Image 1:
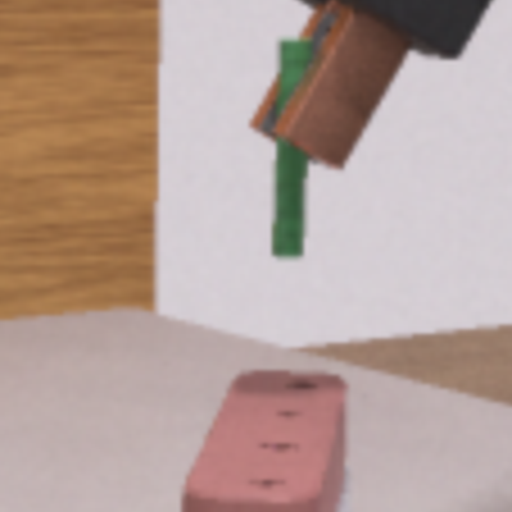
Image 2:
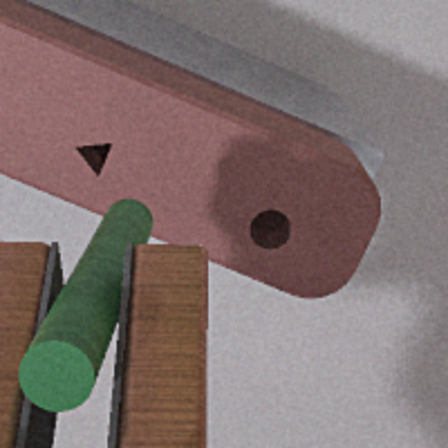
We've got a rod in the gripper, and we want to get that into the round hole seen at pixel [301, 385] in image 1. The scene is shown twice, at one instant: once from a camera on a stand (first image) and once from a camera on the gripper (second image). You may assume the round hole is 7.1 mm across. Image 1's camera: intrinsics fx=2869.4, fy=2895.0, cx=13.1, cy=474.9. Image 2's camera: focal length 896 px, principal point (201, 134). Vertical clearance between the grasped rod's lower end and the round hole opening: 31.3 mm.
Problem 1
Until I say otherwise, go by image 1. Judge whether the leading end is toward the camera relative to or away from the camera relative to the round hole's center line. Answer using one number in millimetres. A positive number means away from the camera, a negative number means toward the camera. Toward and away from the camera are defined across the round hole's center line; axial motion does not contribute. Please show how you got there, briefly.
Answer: Image 1: leading end at (287, 255), round hole at (301, 385)
Image 2: leading end at (129, 222), round hole at (270, 229)
Let g be the gap along the axis, d the offset away from image 1's camera, and s the offset to the right in image 1
s ≈ -3.5 mm
In image 1 it looks 26.4 mm out along the axis: 0.98 g + 0.19 d = 26.4
In image 2 it looks -18.4 mm across the axis (right is positive): 0.87 d - 0.5 s = -18.4
Solving: g = 31.4 mm, d = -23.2 mm
Final answer: -23.2

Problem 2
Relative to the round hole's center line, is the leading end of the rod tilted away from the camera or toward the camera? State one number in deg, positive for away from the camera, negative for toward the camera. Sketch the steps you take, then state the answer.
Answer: If it were straight, the rod would be seen about 82° from end-on
It's seen about 79° from end-on
Its tail end leans 82 - 79 = 3° toward the camera, so its leading end points away from the camera
Final answer: 3

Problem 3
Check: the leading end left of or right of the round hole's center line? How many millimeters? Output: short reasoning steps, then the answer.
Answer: Leading end at (287, 255), round hole at (301, 385)
Gap along the axis ≈ 31.3 mm
Pushed straight in, it lands at (283, 405)
Its miss has a component of 16.7 px left
Scale that way ≈ 4.73 px/mm
Offset = 16.7 / 4.73 = 3.5 mm
Final answer: 3.5 mm left
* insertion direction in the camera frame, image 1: [-0.01, 0.98, 0.22]
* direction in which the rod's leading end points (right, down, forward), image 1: [-0.01, 0.97, 0.26]
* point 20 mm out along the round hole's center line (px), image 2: (277, 272)
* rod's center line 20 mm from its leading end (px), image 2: (103, 276)
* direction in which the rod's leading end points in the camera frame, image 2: [0.06, -0.21, 0.98]
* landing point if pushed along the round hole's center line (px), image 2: (147, 164)

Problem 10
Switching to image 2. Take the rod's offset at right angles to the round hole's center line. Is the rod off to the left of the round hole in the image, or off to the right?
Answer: It's off to the left.

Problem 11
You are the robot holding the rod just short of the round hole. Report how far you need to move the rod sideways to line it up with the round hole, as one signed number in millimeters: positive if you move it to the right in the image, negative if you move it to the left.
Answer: +21.2 mm
